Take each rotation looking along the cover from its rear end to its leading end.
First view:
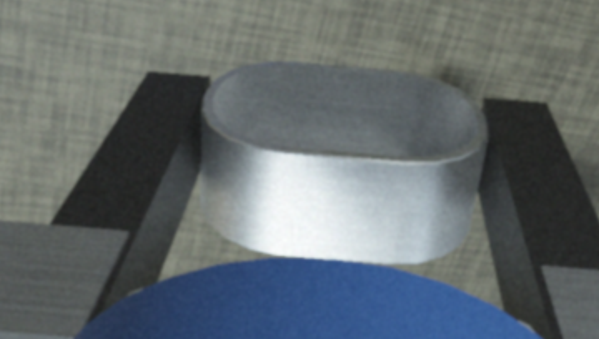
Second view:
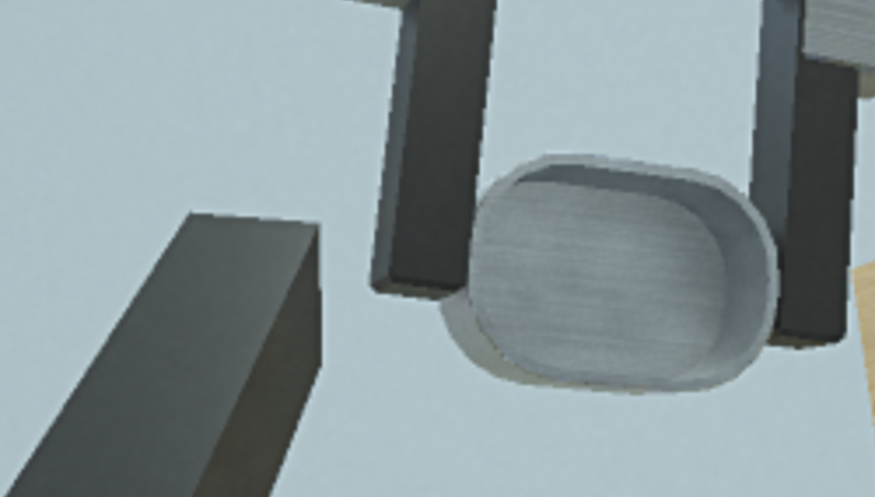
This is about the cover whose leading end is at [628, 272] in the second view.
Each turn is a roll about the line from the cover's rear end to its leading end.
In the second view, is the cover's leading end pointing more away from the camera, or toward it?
toward
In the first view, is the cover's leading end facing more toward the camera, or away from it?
toward
